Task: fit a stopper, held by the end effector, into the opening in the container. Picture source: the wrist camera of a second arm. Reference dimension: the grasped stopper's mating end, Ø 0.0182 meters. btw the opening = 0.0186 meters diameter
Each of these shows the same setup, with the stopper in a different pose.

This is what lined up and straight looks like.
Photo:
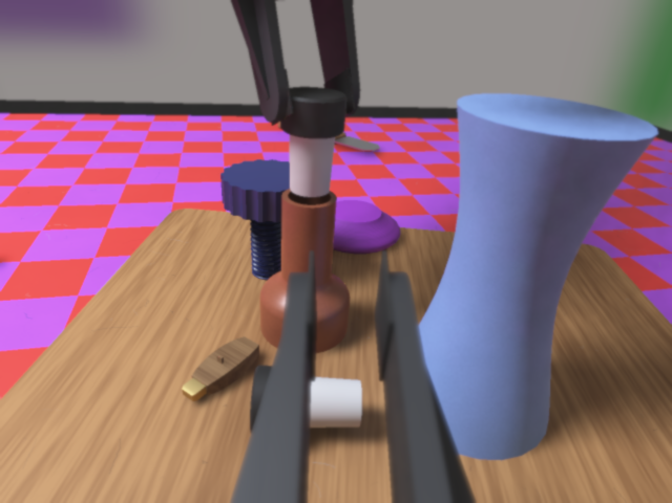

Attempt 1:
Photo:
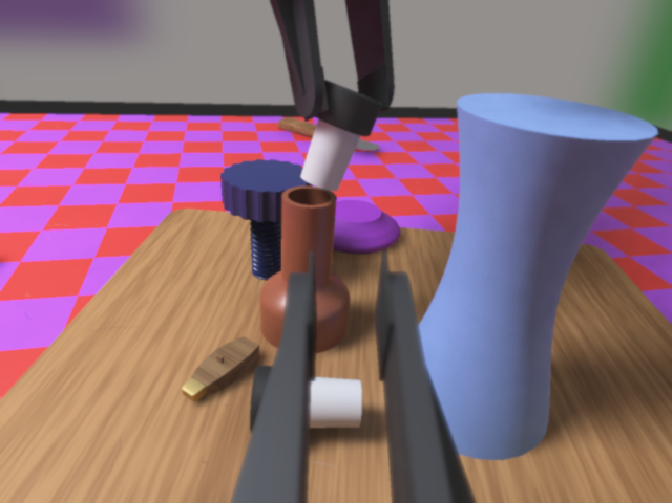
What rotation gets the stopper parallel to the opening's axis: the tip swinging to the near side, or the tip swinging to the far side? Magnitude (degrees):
Far side, 8.9°

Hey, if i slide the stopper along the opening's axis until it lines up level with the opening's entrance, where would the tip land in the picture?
[318, 195]
